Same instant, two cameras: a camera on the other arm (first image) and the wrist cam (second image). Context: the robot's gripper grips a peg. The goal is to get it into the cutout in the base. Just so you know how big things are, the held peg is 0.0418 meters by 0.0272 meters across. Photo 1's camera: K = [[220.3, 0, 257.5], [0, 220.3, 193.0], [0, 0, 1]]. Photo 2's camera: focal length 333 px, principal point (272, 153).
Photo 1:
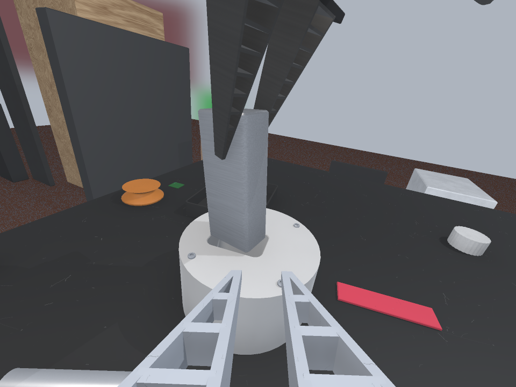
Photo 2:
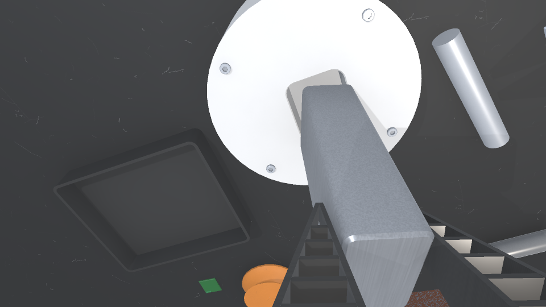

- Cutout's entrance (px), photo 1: (238, 238)
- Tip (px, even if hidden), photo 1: (237, 236)
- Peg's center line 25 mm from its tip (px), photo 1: (236, 210)
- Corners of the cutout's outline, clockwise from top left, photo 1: (221, 222), (270, 235), (259, 258), (204, 242)
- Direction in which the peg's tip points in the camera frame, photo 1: [-0.01, 0.90, 0.43]
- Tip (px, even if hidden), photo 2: (324, 118)
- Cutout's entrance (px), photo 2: (323, 114)
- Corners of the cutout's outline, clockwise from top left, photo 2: (283, 87), (341, 66), (361, 139), (308, 155)
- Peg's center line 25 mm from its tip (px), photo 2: (333, 143)
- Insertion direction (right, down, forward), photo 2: [0.00, -0.53, 0.85]
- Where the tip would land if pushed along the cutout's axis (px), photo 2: (324, 116)
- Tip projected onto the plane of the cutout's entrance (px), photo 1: (237, 238)
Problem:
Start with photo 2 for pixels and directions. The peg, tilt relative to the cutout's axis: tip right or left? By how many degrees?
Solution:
1° left
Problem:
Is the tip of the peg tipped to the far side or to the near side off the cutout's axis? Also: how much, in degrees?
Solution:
5° to the near side
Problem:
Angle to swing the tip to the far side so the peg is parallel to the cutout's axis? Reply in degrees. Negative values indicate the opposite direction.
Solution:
5
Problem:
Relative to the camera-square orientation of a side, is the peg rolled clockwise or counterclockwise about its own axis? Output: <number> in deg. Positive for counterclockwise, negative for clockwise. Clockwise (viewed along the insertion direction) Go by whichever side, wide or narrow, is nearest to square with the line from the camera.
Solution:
-20
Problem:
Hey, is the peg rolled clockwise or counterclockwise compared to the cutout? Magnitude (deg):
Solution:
19° clockwise
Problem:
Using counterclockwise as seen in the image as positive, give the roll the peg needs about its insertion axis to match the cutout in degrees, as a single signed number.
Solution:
19
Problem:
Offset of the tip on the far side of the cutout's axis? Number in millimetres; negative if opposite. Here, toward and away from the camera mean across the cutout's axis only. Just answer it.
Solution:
1.2
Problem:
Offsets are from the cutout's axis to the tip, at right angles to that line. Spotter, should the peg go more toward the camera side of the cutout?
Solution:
Yes
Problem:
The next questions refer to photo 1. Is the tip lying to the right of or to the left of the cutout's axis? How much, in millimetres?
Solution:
1.2 mm left
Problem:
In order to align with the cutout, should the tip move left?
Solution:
No
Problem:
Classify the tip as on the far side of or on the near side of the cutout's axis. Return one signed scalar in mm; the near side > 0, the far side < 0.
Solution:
-0.4
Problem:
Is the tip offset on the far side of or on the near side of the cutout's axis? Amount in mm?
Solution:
0.4 mm to the far side
